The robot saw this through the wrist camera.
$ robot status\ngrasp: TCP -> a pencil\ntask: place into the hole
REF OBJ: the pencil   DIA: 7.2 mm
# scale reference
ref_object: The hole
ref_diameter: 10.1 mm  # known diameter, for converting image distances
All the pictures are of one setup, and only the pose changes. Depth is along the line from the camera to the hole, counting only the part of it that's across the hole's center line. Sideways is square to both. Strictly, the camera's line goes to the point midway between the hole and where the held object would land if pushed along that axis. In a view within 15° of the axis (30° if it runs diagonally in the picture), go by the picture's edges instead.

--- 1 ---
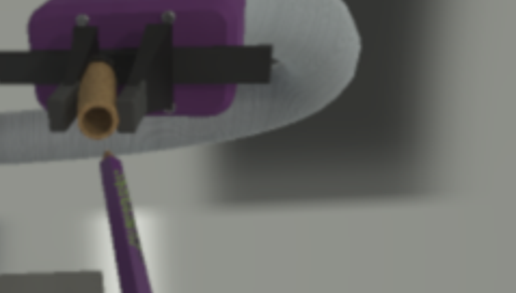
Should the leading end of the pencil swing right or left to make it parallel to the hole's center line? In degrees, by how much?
4° right
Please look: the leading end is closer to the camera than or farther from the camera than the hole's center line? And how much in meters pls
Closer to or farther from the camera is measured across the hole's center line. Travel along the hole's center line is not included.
0.0001 m closer
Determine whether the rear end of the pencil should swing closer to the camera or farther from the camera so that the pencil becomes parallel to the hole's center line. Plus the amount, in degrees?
0°

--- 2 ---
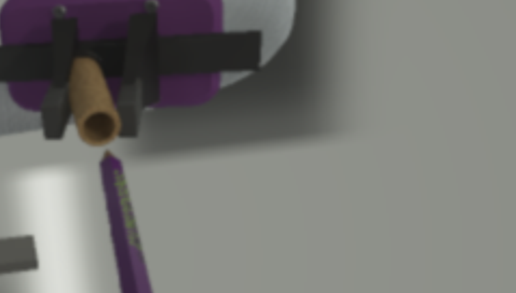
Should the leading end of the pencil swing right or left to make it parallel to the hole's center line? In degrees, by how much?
3° left
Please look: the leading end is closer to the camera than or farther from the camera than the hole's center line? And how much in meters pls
0.0029 m farther
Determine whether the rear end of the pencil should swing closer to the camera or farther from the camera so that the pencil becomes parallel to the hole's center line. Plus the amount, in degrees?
5° farther

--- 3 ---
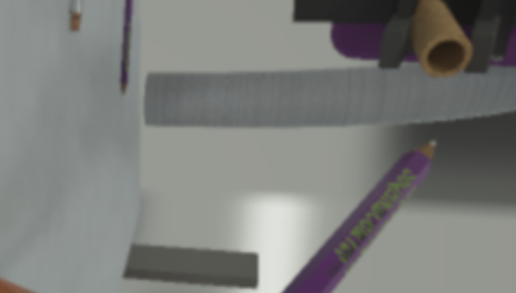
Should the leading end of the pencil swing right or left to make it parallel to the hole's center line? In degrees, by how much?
22° left
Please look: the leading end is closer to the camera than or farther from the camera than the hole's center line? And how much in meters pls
0.0005 m farther

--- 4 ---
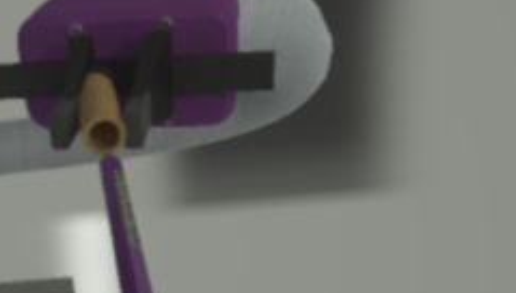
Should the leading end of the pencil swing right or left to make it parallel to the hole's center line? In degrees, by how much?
0°
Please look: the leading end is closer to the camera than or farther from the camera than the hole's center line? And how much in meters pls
0.0000 m
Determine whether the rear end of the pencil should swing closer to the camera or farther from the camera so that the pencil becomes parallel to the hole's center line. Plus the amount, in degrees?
0°

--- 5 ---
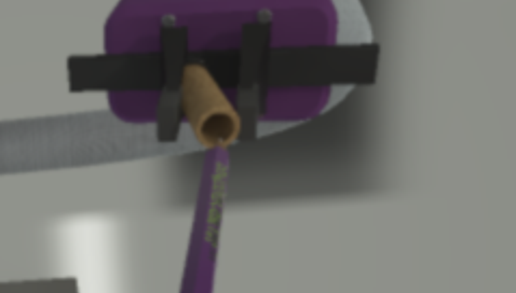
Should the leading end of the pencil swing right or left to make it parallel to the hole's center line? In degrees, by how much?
14° left
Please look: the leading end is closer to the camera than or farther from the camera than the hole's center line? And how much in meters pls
0.0010 m closer

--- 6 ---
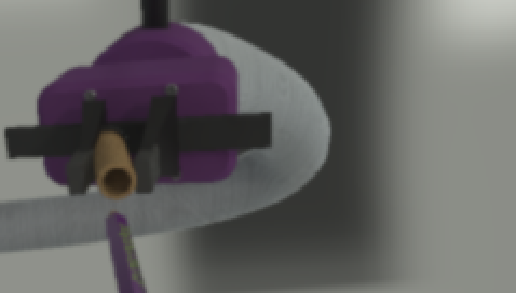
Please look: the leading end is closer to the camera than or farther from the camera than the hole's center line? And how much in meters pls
0.0008 m farther
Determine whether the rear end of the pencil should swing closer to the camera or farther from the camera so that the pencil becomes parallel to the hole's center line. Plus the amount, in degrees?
2° farther

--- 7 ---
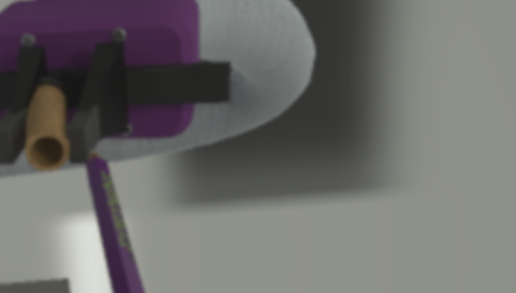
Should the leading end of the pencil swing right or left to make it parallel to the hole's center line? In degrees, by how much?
2° right
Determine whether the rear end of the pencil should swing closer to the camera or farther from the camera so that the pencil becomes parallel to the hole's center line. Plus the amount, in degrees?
0°

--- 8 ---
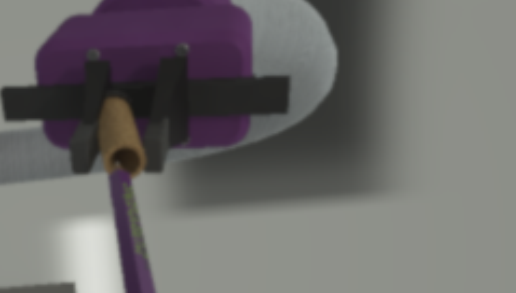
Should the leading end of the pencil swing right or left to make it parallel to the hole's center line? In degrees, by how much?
1° left
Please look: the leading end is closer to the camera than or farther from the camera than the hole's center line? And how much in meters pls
0.0048 m closer
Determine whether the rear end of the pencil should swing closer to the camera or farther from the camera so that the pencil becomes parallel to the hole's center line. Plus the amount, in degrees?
2° farther
